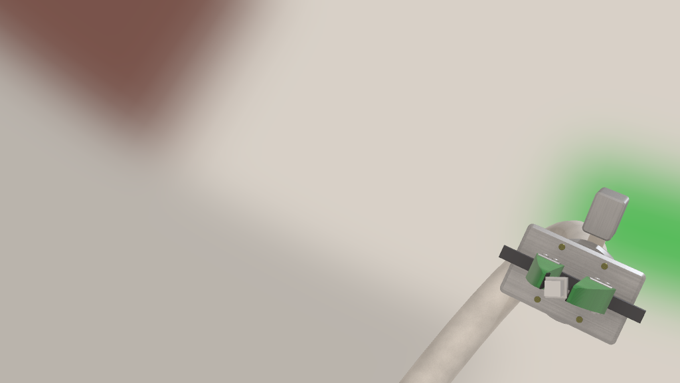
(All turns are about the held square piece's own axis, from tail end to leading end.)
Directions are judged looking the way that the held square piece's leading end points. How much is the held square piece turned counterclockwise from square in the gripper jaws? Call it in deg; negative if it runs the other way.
-24

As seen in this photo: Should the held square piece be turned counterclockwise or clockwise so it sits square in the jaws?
Clockwise
